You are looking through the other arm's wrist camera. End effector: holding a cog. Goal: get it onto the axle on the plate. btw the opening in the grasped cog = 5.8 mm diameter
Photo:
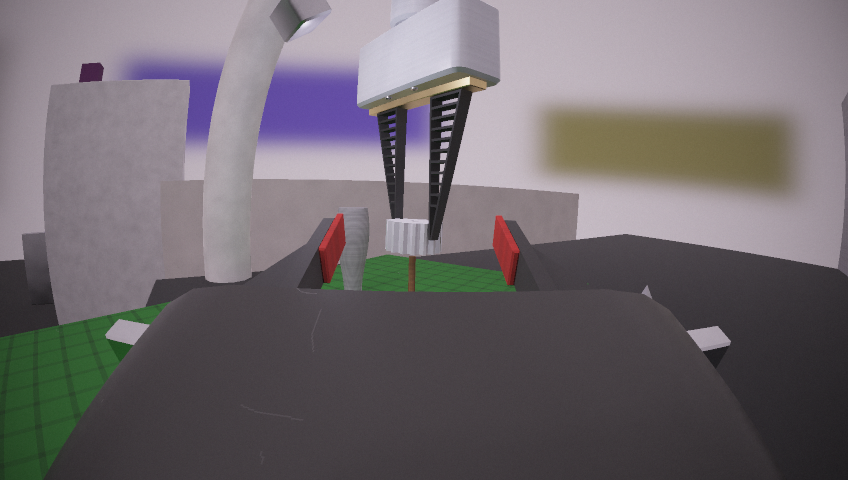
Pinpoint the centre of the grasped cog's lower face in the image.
x=413, y=250
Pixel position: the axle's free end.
x=412, y=256
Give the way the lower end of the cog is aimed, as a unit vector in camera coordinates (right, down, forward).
[-0.06, 0.99, 0.13]
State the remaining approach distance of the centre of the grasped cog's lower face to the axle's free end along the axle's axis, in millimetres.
5.3 mm
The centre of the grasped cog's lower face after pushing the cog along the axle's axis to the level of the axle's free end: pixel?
x=413, y=257
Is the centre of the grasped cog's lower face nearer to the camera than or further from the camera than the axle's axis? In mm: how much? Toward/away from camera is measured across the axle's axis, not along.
Unclear from this view: somewhere between 5.0 mm nearer and 13.0 mm further. I'd look again from closer, or from another side.
